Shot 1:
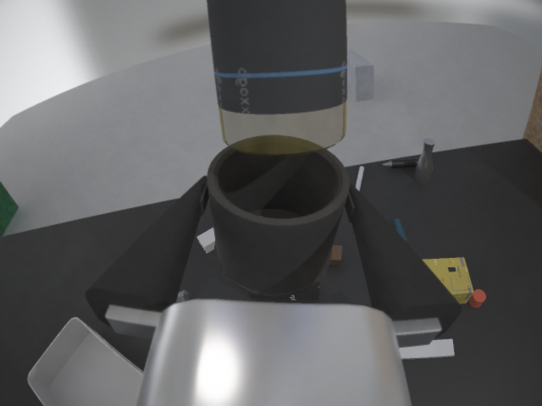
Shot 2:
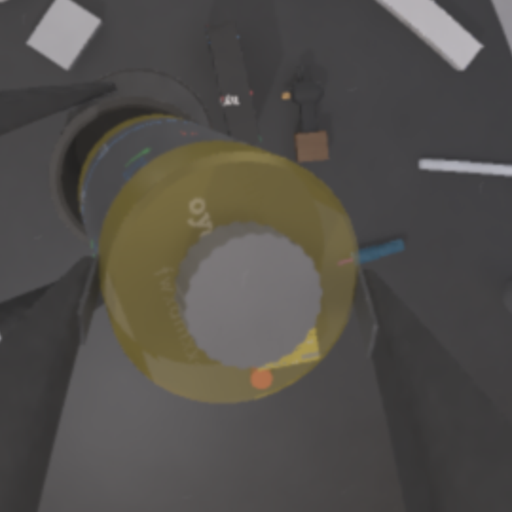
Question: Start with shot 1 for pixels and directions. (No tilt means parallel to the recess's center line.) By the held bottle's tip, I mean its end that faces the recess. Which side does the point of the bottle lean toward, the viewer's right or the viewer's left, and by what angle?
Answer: The viewer's right, 7°
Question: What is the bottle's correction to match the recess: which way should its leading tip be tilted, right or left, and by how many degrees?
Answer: Left, 7 degrees
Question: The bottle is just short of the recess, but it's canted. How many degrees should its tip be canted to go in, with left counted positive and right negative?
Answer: +7°
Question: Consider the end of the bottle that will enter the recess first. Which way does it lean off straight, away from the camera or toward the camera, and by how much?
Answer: Toward the camera, 12°
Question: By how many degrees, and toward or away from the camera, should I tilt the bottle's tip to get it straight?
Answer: 12 degrees, away from the camera.
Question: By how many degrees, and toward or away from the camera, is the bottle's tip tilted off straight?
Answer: 12 degrees, toward the camera.
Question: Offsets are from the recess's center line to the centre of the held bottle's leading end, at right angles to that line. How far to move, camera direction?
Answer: 10 mm toward the camera.
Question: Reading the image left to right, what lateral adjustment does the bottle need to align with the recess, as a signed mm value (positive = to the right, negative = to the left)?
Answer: -1 mm
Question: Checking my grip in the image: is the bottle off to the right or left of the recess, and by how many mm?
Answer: Right, 1 mm
